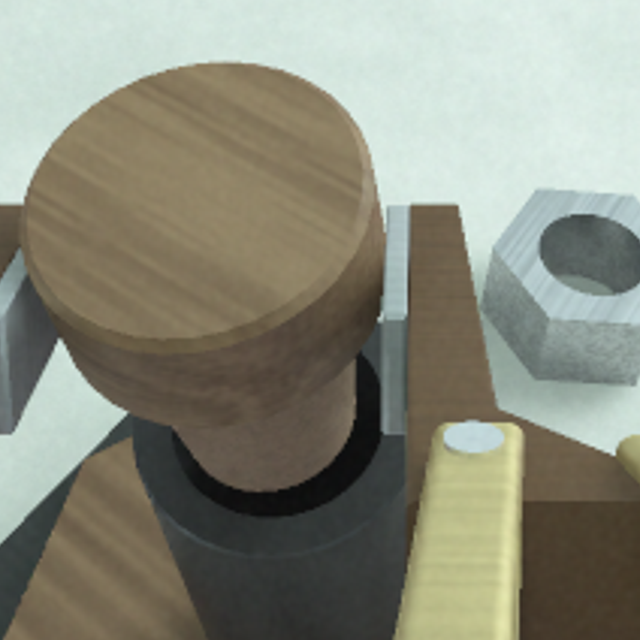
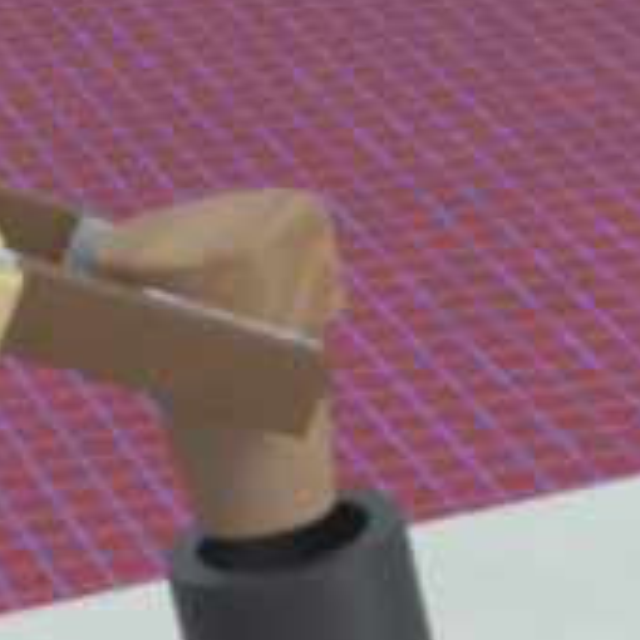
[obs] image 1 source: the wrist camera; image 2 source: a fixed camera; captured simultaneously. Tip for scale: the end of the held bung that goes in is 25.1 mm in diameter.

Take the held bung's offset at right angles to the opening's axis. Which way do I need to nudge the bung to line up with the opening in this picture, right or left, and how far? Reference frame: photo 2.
Right, 1.5 mm
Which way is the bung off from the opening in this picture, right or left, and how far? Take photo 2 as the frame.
Left, 1.5 mm
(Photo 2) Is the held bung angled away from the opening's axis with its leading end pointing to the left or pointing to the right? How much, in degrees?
left, 1 deg
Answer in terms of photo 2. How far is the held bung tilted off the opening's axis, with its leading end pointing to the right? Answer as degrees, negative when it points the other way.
-1
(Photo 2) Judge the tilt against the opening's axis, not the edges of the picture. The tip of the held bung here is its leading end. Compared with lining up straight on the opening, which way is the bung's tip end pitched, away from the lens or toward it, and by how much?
Toward the lens, 3°
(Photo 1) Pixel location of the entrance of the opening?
(278, 415)
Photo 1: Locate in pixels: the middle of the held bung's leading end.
(270, 411)
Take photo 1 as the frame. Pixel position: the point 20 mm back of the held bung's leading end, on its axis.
(239, 322)
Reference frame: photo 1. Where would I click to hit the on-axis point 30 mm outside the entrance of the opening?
(248, 286)
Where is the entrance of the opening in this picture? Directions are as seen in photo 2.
(282, 535)
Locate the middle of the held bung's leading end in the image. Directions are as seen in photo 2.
(266, 512)
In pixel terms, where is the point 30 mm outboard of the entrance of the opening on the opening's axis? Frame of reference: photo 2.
(238, 347)
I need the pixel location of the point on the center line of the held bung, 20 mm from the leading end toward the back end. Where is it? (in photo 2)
(238, 384)
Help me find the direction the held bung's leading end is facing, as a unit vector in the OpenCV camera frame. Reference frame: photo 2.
[0.24, 0.93, 0.26]
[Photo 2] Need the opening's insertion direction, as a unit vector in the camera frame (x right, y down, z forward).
[0.26, 0.91, 0.32]
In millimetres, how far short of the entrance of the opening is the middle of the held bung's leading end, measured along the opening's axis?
4.0 mm
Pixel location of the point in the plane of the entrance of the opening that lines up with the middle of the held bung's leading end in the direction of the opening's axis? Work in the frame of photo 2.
(272, 537)
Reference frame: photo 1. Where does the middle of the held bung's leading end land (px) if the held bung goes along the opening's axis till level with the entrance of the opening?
(273, 426)
